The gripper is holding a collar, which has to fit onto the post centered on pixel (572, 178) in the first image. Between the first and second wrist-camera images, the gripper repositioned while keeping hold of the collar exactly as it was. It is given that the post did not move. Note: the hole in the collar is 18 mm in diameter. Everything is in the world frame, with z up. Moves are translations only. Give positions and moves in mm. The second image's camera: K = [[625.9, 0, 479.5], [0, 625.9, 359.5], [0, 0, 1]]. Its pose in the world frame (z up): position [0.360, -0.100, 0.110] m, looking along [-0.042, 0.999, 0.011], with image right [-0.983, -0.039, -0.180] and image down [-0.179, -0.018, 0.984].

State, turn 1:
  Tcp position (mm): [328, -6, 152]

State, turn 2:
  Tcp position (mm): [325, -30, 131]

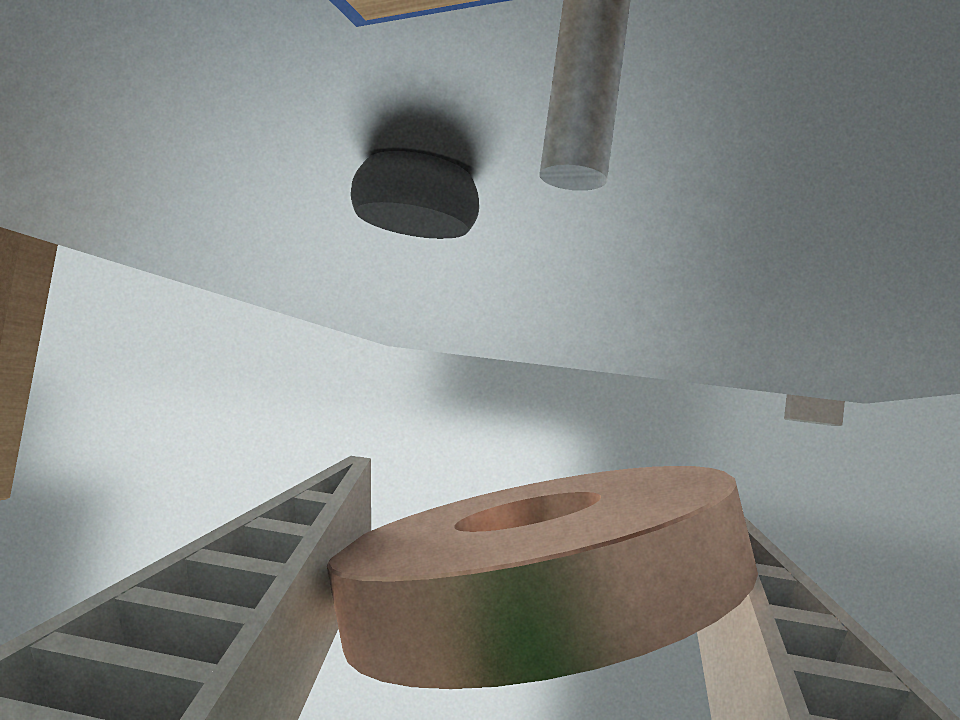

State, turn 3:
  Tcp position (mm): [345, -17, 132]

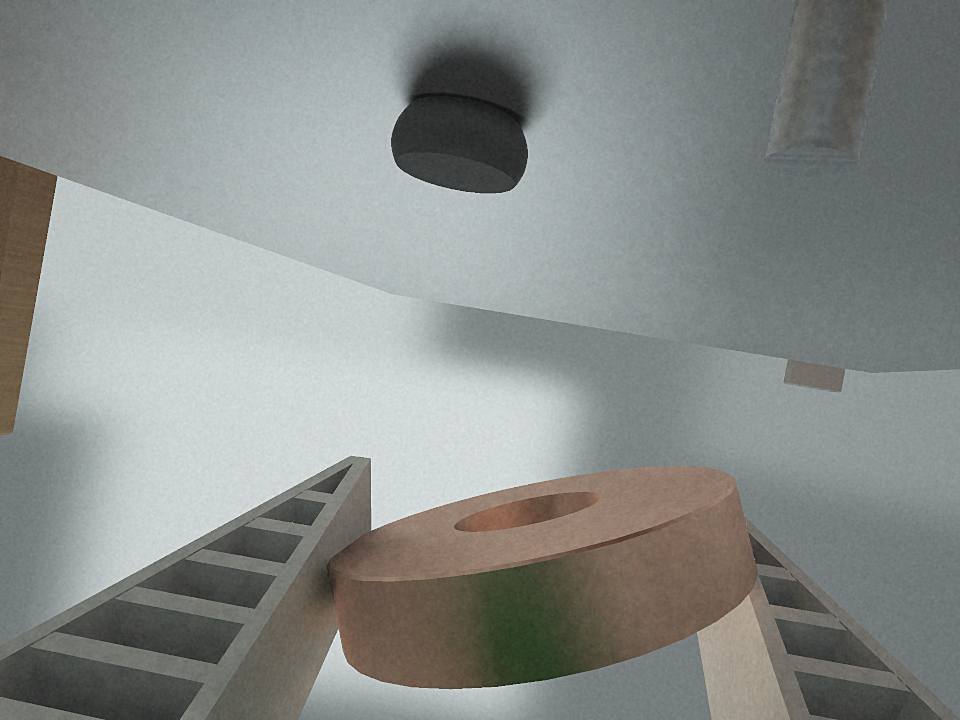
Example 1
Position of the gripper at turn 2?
[325, -30, 131]

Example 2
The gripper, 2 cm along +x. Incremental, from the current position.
[20, 0, 0]
